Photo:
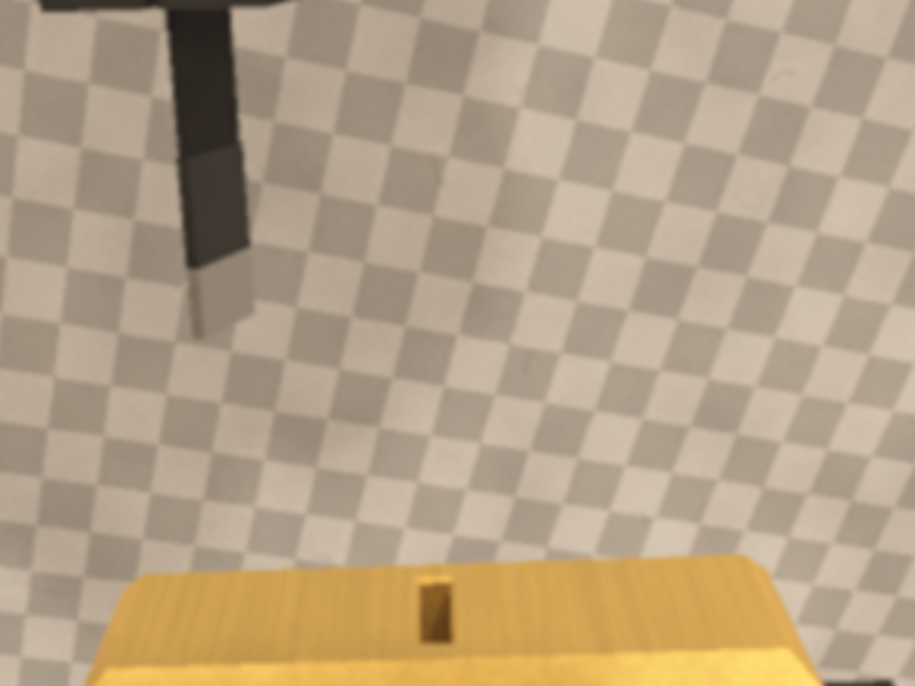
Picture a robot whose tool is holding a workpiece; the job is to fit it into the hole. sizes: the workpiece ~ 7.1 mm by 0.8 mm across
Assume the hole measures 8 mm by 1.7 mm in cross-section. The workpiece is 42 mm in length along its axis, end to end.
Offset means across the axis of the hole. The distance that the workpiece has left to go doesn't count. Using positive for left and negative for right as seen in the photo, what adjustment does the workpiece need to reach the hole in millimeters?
-11.0 mm

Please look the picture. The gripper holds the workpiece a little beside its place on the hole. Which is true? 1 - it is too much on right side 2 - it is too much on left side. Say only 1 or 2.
2

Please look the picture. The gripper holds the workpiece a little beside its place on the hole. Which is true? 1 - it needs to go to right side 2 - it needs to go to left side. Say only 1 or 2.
1

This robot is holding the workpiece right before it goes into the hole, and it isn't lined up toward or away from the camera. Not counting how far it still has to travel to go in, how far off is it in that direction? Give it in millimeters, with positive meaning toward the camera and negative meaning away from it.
-17.0 mm
